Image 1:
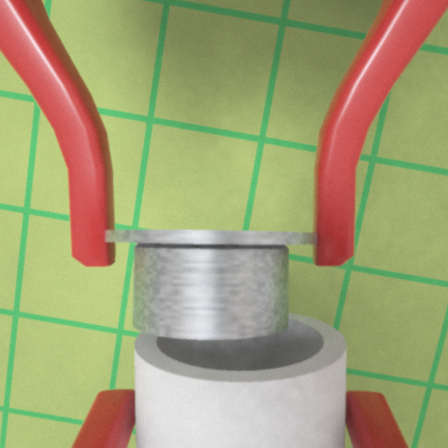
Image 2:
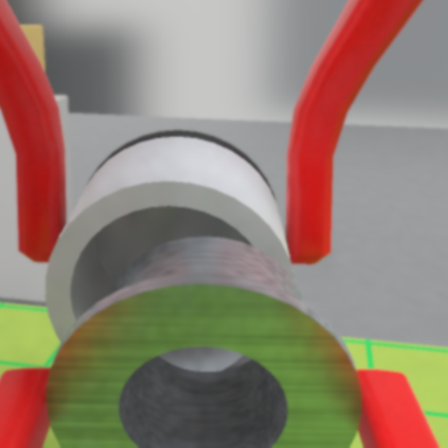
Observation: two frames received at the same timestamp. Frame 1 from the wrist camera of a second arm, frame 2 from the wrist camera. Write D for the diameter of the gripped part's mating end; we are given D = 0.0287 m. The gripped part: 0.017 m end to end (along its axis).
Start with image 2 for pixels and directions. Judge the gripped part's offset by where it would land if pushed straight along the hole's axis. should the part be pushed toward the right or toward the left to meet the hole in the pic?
toward the left

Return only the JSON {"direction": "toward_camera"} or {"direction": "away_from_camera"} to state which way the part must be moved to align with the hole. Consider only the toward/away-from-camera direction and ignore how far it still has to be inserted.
{"direction": "toward_camera"}

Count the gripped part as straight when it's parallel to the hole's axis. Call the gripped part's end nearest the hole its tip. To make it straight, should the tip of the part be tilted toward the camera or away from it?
The tip should be tilted 7.1° away from the camera.

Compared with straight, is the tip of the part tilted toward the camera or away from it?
The tip is tilted 7.1° toward the camera.
